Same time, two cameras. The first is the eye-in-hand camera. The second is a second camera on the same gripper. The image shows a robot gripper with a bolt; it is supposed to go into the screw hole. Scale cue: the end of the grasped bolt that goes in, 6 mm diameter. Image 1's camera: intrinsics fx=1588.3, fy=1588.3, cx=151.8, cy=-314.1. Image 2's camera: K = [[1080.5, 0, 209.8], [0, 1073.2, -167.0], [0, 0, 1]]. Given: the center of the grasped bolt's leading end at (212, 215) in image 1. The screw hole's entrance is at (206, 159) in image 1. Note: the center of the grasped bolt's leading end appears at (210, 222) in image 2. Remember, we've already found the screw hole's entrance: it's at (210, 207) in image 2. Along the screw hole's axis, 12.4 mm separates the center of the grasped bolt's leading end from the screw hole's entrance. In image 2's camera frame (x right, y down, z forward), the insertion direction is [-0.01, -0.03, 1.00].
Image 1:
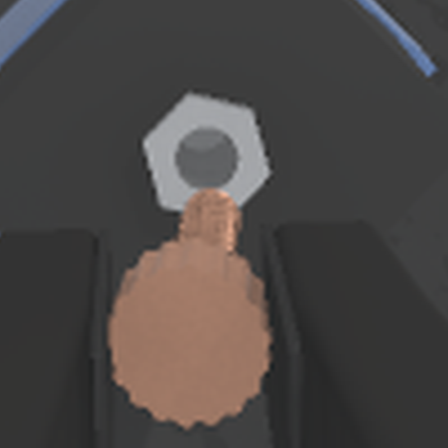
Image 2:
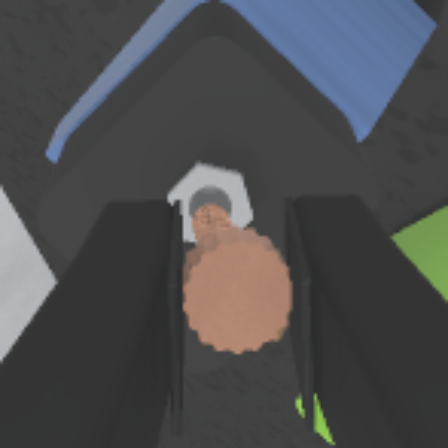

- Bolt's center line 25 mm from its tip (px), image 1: (192, 321)
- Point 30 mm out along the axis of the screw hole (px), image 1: (219, 249)
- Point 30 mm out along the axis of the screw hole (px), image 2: (211, 288)
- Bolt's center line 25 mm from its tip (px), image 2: (233, 283)
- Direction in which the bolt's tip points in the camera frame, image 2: [-0.12, 0.04, 0.99]
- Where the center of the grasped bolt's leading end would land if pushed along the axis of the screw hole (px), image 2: (209, 193)
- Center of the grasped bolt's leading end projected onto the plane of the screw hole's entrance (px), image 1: (207, 180)
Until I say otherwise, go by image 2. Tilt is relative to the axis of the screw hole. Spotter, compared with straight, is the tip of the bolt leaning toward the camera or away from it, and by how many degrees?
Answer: Away from the camera, 4°
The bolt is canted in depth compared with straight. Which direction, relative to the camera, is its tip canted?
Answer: Away from the camera
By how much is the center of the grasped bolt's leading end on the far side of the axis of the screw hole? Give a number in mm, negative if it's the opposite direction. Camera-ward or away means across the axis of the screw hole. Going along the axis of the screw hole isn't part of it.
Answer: -2.4
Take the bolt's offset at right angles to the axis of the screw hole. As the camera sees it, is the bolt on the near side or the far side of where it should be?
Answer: the near side
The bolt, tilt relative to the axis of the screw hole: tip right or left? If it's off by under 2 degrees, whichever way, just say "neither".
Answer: Left
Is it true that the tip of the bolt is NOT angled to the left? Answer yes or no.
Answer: no
